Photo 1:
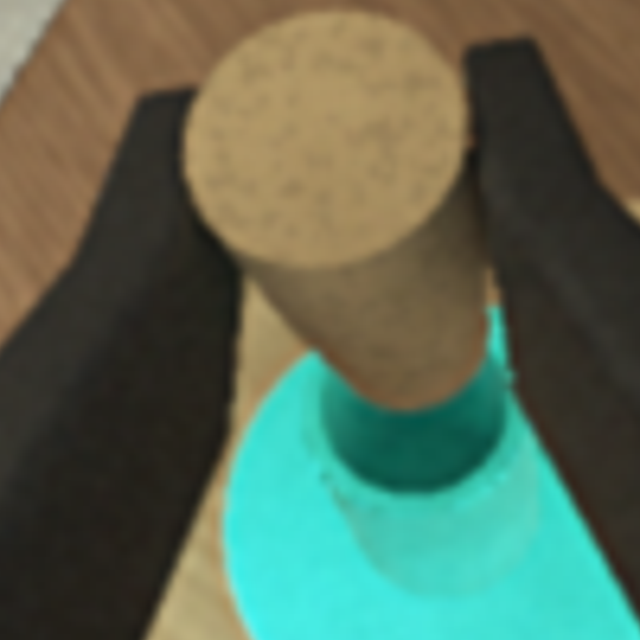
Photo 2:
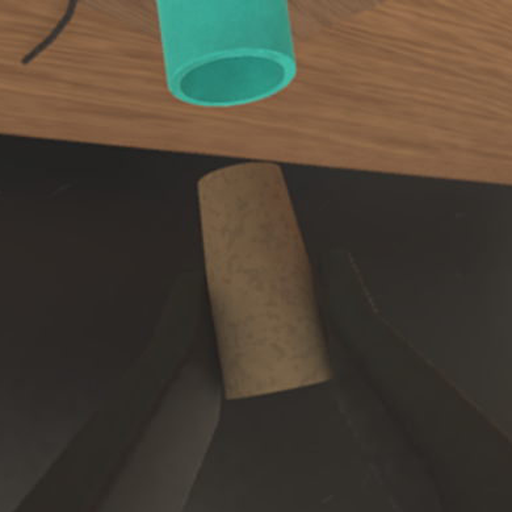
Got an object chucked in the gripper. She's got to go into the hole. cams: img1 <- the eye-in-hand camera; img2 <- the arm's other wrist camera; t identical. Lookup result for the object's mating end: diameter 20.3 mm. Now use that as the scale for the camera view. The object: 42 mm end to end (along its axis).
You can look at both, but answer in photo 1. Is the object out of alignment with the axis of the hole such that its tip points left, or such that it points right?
right
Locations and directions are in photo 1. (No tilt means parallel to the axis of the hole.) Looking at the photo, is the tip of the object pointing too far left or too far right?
It's pointing too far right.
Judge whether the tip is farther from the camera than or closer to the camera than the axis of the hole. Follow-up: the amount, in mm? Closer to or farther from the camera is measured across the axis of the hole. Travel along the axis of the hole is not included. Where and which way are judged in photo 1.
1.0 mm farther
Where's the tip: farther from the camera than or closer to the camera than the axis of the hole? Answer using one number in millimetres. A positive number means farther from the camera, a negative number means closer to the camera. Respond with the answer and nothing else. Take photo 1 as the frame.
1.0
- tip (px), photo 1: [408, 329]
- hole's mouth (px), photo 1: [413, 402]
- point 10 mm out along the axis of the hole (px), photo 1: [404, 372]
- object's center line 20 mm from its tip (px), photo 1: [373, 248]
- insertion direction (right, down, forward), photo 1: [0.15, 0.43, 0.89]
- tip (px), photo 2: [239, 177]
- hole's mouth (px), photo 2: [232, 81]
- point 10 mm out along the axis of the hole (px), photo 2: [239, 130]
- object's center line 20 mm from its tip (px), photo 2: [259, 276]
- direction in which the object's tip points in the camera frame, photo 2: [-0.19, -0.98, 0.07]
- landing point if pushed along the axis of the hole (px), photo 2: [226, 84]
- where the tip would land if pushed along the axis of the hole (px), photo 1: [425, 390]
